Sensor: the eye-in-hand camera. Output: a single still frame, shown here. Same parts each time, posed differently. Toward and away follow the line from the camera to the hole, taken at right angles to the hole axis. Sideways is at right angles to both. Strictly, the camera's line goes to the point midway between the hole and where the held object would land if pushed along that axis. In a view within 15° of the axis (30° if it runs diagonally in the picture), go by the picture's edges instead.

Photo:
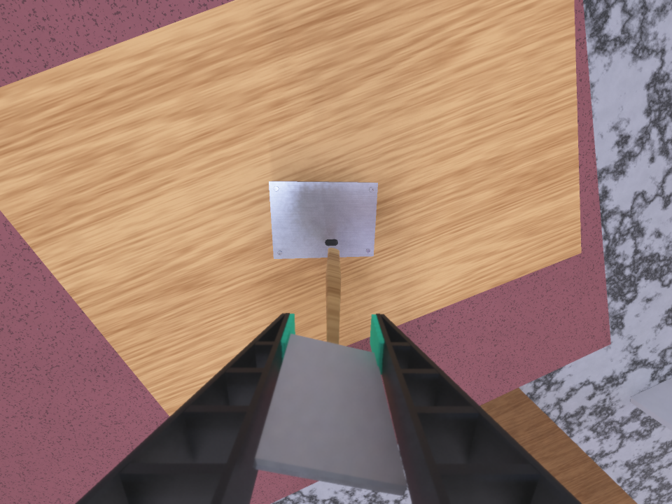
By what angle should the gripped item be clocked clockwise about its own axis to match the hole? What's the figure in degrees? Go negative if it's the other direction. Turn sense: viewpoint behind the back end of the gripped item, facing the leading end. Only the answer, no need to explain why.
-14
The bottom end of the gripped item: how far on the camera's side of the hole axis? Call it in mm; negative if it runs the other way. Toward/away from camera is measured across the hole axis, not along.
-3
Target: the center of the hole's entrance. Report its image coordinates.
[331, 242]

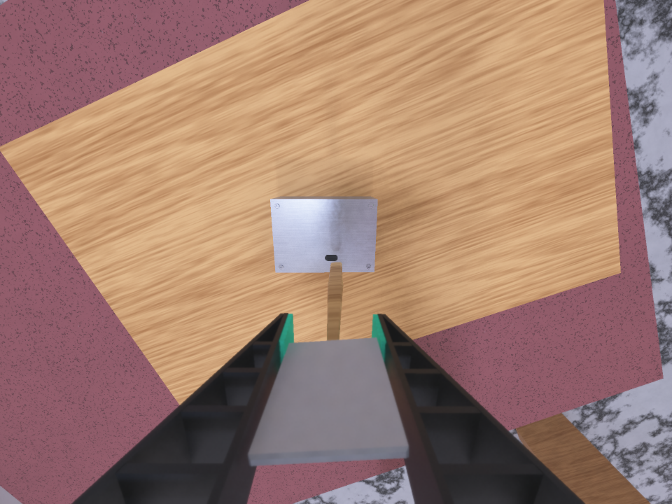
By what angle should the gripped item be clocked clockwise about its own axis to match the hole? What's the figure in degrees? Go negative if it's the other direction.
4
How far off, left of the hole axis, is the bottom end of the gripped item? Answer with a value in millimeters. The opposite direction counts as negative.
-4
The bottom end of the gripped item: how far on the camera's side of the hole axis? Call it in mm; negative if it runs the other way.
-2
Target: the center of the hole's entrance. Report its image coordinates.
[331, 257]

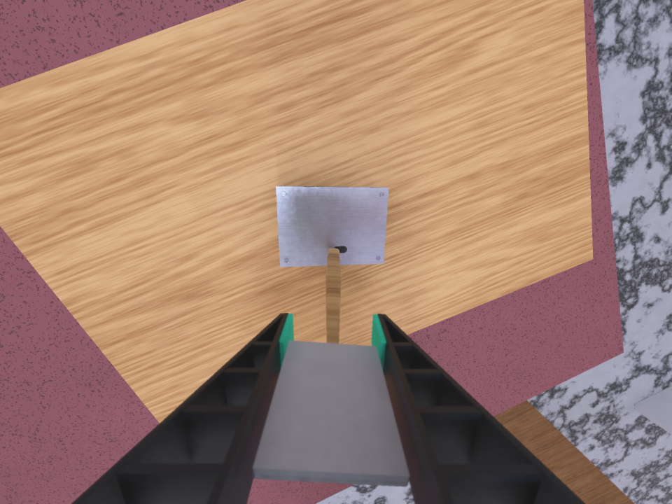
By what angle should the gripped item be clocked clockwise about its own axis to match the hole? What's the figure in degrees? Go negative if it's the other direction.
-4
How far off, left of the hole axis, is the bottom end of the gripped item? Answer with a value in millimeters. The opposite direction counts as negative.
5
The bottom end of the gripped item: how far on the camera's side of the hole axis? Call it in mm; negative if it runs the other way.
3
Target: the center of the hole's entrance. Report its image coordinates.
[340, 249]

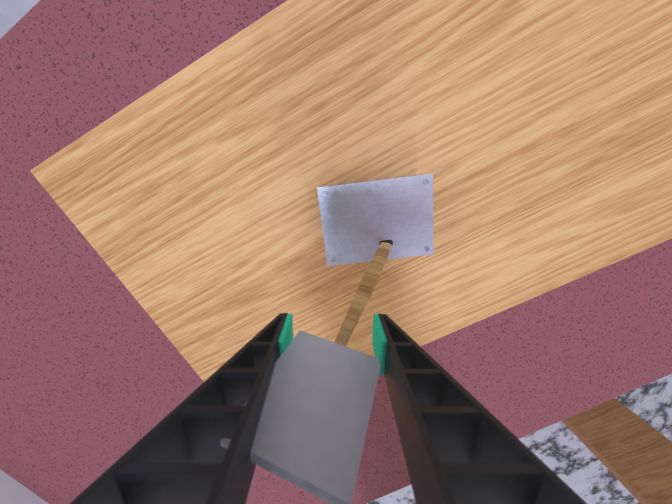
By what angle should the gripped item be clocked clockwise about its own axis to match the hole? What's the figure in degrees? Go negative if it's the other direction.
-16
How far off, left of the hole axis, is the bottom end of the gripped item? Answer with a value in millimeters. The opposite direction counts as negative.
0
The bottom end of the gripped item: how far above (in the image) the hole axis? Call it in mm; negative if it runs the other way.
1
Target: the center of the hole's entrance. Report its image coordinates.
[386, 243]

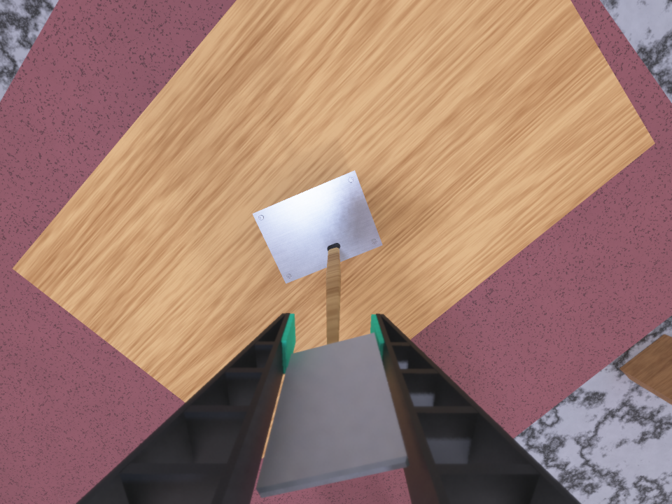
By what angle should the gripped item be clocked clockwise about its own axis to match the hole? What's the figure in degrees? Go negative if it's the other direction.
-6
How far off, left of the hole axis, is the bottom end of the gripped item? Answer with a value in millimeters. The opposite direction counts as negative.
0
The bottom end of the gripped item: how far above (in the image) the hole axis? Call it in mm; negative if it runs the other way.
-1
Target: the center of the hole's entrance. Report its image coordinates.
[333, 247]

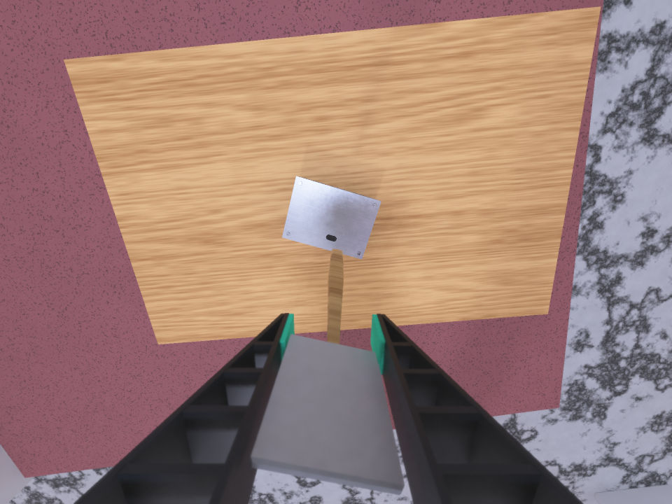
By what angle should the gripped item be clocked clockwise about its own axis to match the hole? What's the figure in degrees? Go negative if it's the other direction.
3
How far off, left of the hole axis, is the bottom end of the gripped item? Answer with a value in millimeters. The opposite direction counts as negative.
-6
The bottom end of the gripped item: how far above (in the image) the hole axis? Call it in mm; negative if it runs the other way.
2
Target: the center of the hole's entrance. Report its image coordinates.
[331, 238]

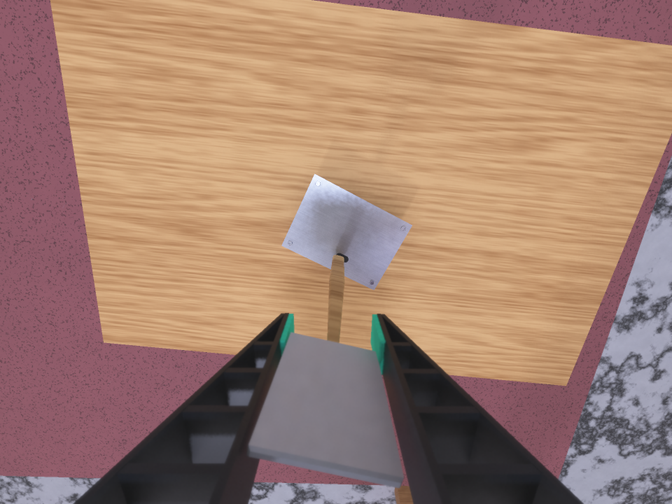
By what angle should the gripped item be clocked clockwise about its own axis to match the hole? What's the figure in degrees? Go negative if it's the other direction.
14
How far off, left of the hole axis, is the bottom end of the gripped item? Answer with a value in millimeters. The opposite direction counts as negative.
3
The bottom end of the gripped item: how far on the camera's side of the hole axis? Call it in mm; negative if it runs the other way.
2
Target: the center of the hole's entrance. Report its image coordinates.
[342, 257]

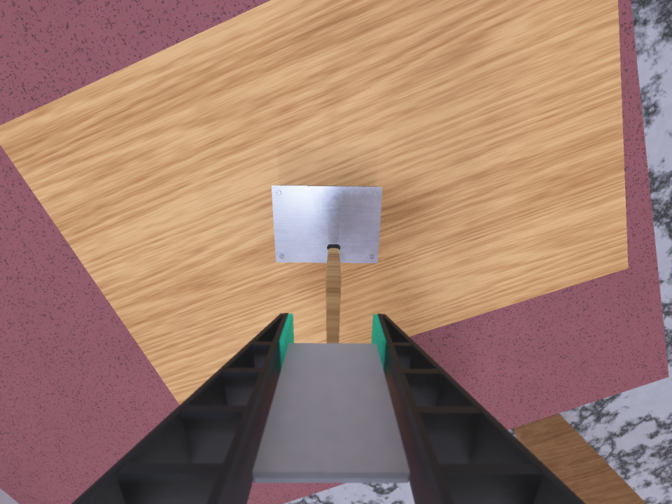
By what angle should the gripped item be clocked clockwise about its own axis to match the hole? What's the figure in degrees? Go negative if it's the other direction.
0
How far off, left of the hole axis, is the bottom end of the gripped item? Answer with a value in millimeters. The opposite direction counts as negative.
0
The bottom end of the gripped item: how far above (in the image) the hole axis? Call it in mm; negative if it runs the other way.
0
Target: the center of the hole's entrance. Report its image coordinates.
[333, 247]
